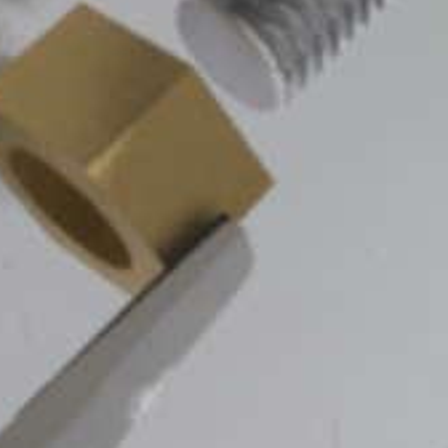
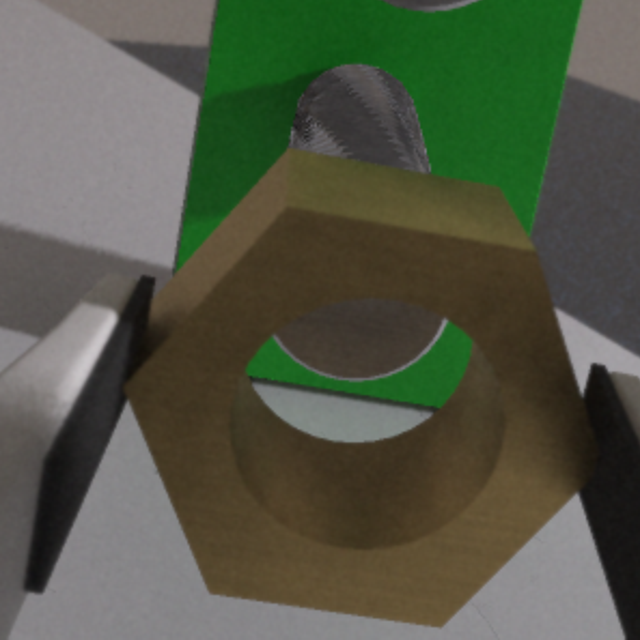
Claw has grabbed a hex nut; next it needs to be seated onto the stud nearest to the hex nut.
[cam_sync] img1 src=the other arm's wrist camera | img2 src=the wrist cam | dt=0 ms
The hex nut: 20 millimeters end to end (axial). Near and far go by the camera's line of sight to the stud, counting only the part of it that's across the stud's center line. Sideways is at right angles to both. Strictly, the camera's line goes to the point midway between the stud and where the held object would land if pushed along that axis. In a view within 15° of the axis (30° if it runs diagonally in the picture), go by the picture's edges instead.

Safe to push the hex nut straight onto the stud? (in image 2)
Not yet. Swing the hex nut's back end 3° to the left, pivoting on its leading end. Then slide it straight on.

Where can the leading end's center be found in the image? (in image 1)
(165, 113)

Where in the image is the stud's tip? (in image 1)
(225, 59)

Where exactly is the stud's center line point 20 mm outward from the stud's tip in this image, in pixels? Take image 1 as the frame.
(133, 142)

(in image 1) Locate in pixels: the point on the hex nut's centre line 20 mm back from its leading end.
(70, 207)

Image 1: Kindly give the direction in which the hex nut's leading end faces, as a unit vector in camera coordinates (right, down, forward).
[0.59, -0.63, 0.51]

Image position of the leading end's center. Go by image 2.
(357, 336)

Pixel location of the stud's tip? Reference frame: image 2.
(356, 293)

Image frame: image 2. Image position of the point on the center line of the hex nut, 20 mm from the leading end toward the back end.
(367, 425)

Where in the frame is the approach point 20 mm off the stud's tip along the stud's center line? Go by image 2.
(356, 363)

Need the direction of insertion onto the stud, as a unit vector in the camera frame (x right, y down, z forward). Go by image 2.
[-0.01, -0.23, 0.97]

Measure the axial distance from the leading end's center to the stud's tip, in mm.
13 mm

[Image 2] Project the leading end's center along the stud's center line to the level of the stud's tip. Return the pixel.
(356, 292)

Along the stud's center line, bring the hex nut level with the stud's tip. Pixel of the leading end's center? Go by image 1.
(226, 58)
